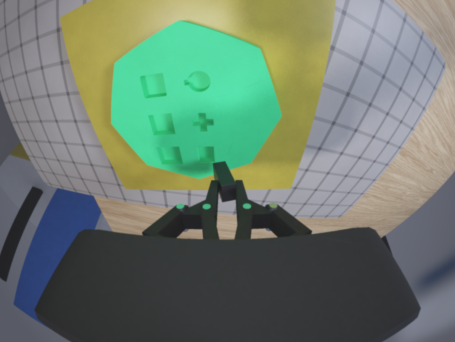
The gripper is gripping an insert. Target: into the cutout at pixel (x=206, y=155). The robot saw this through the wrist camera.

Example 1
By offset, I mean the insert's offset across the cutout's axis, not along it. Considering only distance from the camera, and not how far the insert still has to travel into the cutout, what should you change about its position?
Move it closer to the camera
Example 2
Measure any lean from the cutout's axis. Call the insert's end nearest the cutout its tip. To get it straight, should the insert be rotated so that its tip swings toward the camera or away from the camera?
Toward the camera
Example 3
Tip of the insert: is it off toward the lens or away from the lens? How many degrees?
Away from the lens, 15°
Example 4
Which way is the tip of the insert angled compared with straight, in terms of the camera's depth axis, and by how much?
Away from the camera, 15°
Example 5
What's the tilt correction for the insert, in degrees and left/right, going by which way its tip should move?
12° right
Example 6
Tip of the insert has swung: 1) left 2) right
1
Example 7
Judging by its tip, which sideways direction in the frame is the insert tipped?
Left
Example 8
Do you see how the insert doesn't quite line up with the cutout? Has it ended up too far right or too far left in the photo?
It's ended up too far right.
